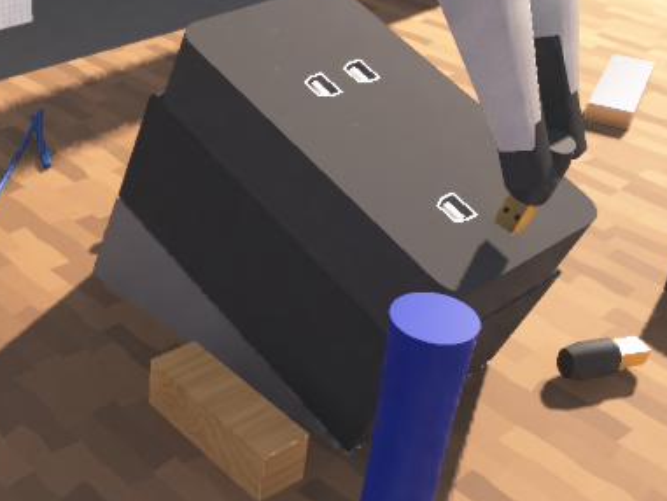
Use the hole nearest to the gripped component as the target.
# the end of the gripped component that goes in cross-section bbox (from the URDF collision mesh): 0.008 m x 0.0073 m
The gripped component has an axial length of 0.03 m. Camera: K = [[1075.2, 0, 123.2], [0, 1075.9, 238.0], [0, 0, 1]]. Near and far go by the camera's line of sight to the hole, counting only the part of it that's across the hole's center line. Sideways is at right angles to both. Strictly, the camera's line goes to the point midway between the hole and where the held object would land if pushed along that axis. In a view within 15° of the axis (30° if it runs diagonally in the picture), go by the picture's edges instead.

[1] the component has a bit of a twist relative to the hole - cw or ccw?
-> ccw
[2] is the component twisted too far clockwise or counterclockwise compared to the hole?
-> counterclockwise
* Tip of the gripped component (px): (508, 223)
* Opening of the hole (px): (455, 208)
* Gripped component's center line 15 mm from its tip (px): (532, 183)
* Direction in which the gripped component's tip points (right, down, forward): [-0.19, 0.71, 0.68]
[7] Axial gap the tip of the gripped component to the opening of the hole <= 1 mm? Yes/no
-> No
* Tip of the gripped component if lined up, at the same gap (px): (462, 197)
